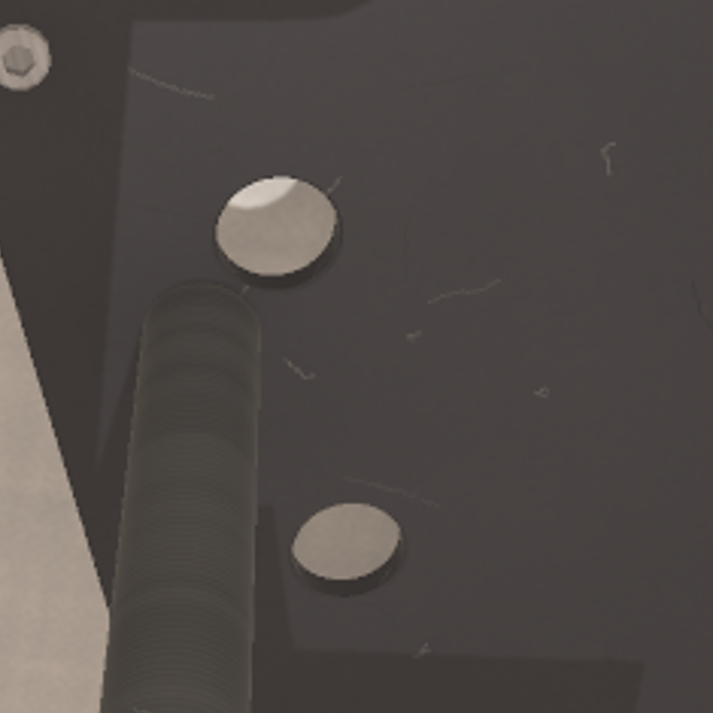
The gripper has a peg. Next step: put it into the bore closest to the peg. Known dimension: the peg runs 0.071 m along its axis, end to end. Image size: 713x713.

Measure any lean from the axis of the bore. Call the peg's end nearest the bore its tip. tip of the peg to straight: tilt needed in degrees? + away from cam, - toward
+3°

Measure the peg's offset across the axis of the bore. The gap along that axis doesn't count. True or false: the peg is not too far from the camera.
False

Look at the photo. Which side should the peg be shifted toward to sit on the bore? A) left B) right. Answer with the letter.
B

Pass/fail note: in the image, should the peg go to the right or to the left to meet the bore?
To the right

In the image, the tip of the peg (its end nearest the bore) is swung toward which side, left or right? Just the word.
right

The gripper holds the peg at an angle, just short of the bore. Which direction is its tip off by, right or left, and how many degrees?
Right, 6 degrees

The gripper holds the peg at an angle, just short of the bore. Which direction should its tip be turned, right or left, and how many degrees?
Left, 6 degrees
